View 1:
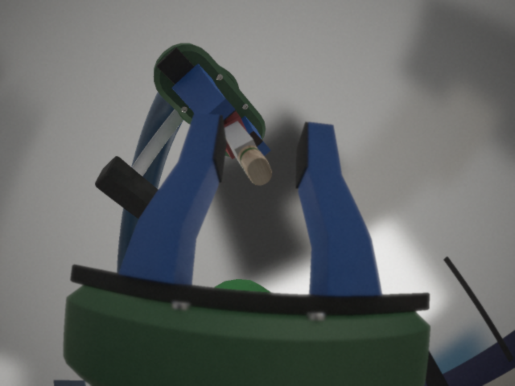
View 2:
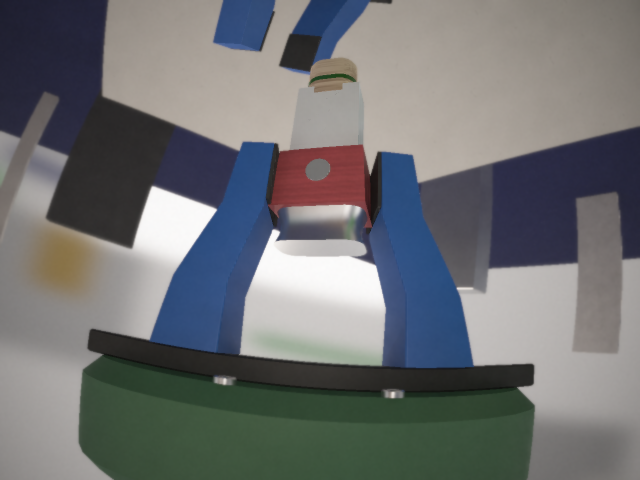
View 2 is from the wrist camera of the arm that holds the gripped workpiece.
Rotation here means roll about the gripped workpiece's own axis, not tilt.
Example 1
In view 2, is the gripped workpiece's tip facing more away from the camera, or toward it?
Away

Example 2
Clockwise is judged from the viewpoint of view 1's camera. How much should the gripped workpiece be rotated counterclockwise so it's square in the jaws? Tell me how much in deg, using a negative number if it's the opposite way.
15

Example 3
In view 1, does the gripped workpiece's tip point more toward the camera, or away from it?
Toward
